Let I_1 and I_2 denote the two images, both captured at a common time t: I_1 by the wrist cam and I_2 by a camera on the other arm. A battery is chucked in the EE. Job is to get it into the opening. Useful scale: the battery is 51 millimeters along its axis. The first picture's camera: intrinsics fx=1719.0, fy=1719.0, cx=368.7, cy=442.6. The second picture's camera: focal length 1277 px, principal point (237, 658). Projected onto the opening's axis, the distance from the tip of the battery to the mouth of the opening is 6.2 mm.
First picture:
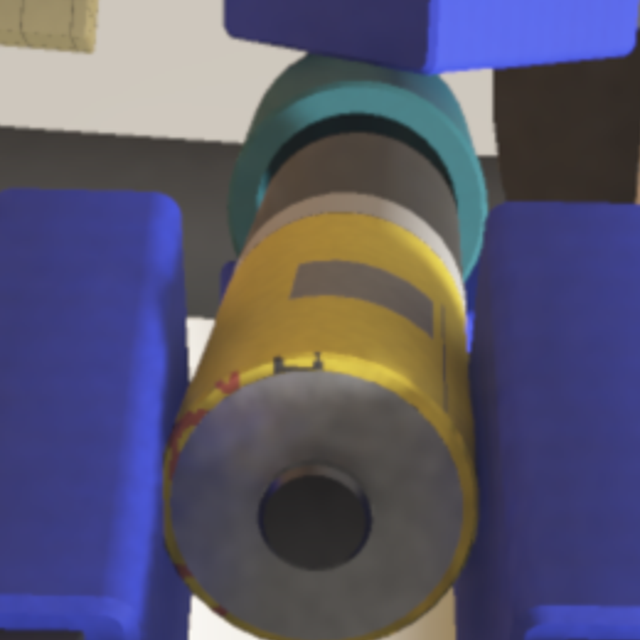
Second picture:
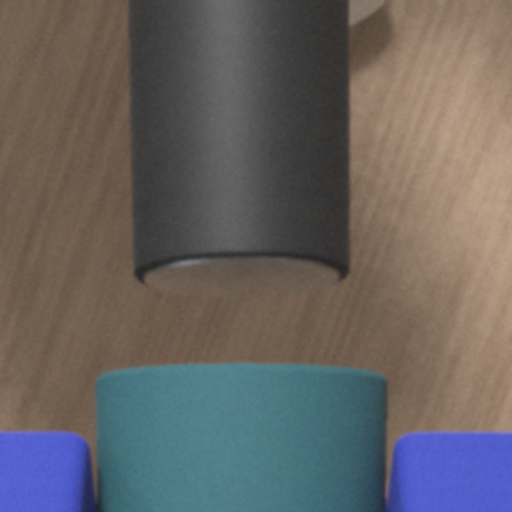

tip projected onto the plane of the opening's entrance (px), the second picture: (241, 376)
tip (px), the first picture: (358, 232)
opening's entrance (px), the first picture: (357, 213)
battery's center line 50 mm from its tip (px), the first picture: (316, 509)

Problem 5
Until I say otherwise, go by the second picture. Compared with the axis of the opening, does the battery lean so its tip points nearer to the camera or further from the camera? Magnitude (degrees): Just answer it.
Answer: nearer, 1.7 degrees

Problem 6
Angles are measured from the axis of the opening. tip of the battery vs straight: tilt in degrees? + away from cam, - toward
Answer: -1.7°
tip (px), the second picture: (241, 280)
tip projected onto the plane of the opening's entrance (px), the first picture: (359, 213)
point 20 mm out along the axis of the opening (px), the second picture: (241, 60)
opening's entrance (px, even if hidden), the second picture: (241, 376)

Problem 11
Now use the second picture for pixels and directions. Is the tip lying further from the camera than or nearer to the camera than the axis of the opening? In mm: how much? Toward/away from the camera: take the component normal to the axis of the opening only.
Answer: nearer, 0.2 mm
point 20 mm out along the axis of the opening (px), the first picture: (354, 283)
